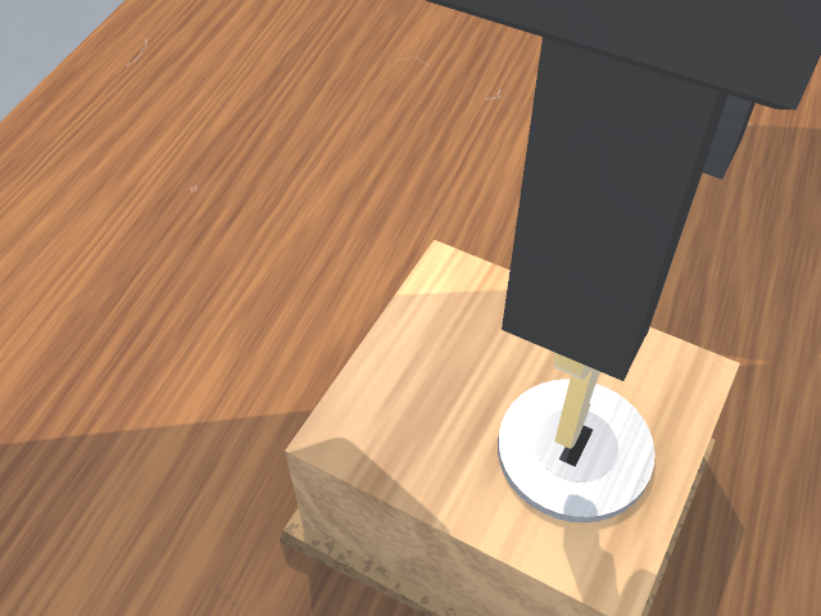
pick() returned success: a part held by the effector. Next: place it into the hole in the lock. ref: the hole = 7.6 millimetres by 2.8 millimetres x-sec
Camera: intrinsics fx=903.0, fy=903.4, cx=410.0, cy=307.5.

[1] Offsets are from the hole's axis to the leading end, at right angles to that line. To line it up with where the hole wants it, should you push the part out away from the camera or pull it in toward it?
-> Push out
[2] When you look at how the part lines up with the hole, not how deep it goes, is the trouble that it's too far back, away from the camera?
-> No
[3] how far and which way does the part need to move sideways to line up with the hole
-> 1.3 mm right
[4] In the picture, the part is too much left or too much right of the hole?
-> Too much left
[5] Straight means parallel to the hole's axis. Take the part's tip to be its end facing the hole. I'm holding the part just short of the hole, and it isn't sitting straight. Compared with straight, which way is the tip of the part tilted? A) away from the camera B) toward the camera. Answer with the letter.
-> B
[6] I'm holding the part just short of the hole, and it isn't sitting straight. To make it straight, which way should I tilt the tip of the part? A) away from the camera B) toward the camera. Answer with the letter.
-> A
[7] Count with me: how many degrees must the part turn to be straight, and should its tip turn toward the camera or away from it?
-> 3 degrees, away from the camera.
